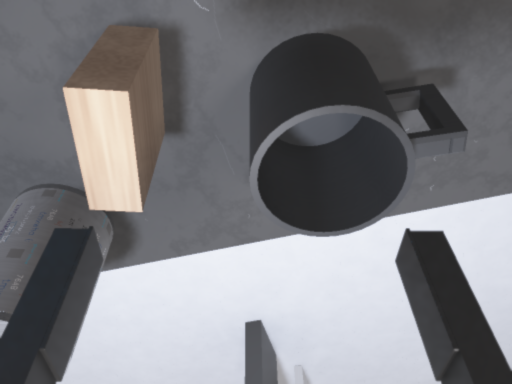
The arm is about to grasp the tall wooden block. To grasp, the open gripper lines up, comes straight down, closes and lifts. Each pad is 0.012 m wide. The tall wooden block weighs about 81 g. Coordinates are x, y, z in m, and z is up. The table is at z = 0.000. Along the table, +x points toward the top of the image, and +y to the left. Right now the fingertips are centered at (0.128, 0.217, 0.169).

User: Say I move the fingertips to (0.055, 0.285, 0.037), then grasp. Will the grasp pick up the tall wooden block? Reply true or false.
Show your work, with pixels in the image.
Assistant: Open fingertips: (72, 166) and (196, 167)
Their height above the table: 0.037 m
Way in: clear.
The fingers overlap it by 0.039 m from their tips.
Width at the pads: 0.026 m
Once gripped, the pads press on it head-on.
Weight: about 81 g
Center of mass: (125, 115), 0.033 m horizontally from the middle of where it's gripped
The pads can hold that.
Answer: true
